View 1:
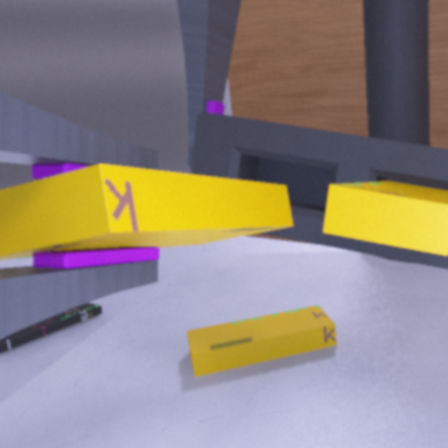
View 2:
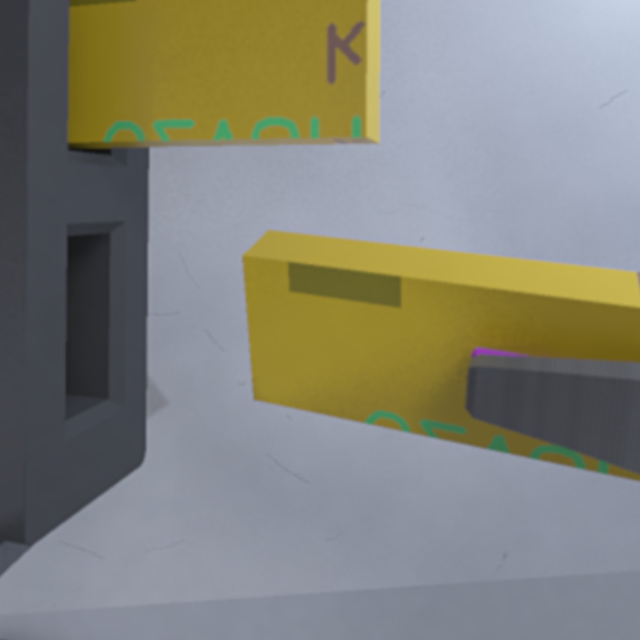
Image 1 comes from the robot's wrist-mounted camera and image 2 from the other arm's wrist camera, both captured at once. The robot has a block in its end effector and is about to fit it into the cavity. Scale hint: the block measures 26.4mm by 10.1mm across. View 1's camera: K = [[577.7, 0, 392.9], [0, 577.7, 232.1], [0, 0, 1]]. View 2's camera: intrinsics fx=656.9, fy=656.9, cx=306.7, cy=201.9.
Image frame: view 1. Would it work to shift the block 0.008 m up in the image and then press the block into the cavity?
No. Swing the block's rear end 4.4° down in the image and 3.6° closer to the camera, pivoting on its tip. Twist it 20.7° clockwise, as seen from its rear end. Then make that move, and push it straight in.
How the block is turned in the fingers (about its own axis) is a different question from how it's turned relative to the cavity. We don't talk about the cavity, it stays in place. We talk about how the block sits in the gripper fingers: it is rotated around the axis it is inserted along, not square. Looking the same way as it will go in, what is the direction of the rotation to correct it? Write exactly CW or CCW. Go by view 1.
CW
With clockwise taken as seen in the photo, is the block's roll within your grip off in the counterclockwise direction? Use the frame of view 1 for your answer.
Yes
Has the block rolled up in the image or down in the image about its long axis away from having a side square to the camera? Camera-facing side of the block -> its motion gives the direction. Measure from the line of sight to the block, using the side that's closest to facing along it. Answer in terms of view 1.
Up
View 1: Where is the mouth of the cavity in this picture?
(280, 182)
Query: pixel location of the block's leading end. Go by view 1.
(242, 215)
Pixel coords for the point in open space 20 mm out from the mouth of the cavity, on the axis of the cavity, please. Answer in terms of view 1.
(250, 183)
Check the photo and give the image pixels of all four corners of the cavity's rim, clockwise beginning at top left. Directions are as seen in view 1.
(237, 153), (330, 168), (324, 212), (232, 196)
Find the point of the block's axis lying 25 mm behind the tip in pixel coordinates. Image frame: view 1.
(180, 215)
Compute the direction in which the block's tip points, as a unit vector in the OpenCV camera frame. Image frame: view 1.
[0.27, -0.03, 0.96]
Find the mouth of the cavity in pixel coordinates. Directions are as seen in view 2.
(98, 323)
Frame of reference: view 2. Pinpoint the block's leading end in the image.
(260, 315)
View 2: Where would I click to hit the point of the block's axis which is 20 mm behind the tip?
(378, 334)
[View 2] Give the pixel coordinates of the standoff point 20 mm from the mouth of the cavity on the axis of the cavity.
(209, 331)
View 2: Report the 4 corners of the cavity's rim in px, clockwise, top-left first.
(74, 236), (120, 232), (118, 400), (72, 424)
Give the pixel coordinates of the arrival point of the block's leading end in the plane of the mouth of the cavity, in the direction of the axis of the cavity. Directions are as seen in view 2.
(124, 306)
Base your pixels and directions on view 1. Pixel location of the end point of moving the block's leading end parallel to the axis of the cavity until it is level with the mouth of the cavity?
(282, 209)
